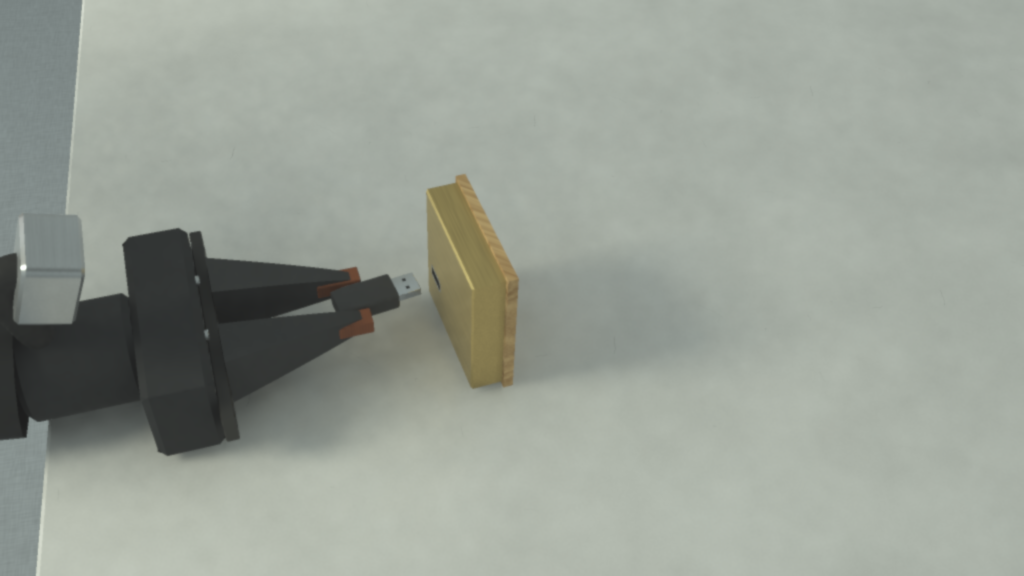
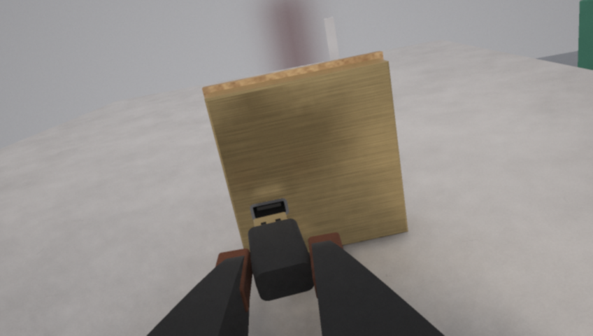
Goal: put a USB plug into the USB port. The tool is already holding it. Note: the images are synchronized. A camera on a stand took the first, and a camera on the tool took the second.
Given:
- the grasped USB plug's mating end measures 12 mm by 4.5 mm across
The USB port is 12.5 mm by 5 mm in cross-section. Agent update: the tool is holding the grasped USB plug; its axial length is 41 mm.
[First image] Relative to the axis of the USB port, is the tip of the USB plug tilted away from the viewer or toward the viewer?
Away
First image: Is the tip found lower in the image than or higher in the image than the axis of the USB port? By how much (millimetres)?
Lower, 0.1 mm
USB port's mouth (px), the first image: (435, 278)
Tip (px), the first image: (416, 283)
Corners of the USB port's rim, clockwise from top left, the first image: (432, 266), (439, 283), (439, 290), (432, 273)
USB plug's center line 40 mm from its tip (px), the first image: (338, 307)
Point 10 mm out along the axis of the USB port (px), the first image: (416, 283)
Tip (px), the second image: (270, 220)
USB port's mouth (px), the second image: (269, 209)
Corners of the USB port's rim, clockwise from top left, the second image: (252, 207), (283, 200), (286, 212), (255, 218)
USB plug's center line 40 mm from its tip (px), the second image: (285, 279)
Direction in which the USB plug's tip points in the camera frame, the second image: [-0.16, -0.30, 0.94]
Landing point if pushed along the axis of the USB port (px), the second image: (269, 209)
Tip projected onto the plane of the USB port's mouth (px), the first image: (436, 278)
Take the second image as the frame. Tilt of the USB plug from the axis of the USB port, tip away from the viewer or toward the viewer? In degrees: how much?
Away, 0.8°
